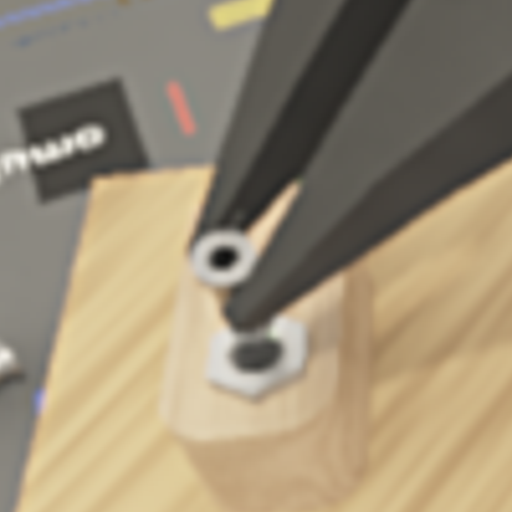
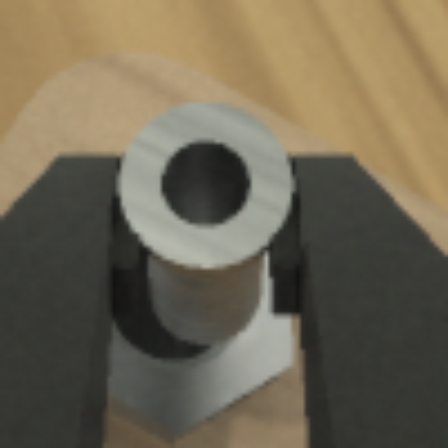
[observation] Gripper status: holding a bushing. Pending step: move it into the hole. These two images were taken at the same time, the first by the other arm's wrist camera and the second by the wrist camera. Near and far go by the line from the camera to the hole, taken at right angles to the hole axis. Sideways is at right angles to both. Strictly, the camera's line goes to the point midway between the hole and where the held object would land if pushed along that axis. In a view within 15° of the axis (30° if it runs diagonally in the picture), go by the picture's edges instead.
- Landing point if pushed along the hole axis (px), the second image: [190, 310]
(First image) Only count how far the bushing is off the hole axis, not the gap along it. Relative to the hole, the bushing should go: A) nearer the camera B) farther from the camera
A
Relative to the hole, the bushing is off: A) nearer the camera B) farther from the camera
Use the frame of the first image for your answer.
B
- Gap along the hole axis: 6.0 mm
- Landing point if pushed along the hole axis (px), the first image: [259, 343]
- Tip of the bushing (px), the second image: [205, 289]
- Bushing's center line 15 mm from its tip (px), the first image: [234, 283]
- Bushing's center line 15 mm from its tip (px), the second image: [205, 225]
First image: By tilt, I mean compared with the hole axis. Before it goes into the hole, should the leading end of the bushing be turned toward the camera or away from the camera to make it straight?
toward
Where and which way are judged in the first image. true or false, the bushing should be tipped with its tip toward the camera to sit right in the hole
true
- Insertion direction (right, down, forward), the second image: [-0.20, 0.48, 0.85]
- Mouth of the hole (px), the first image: [256, 351]
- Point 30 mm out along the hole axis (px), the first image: [208, 247]
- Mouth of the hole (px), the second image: [172, 293]
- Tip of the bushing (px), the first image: [251, 324]
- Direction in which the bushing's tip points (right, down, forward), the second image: [0.00, 0.50, 0.87]
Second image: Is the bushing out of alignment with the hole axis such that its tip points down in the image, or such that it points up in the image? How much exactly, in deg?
0°
